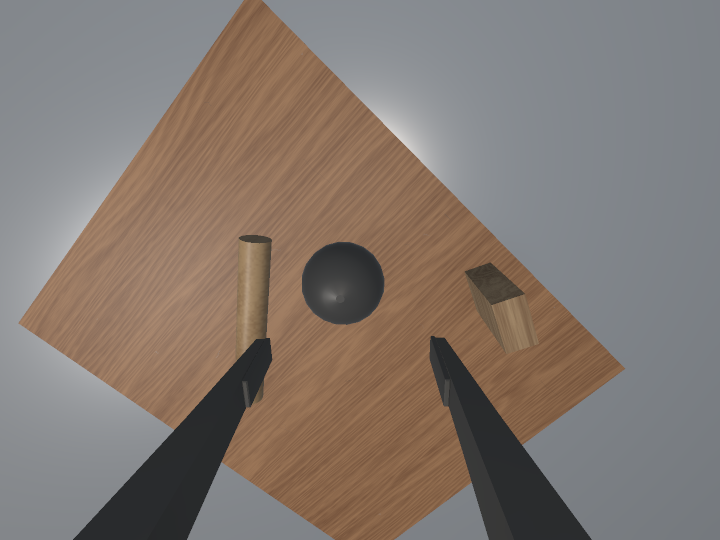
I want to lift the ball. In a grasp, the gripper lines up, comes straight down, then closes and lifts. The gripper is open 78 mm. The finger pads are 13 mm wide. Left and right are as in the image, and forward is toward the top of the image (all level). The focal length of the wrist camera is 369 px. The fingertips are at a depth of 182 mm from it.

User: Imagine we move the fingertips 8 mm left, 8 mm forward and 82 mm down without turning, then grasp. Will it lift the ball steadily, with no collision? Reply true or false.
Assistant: true
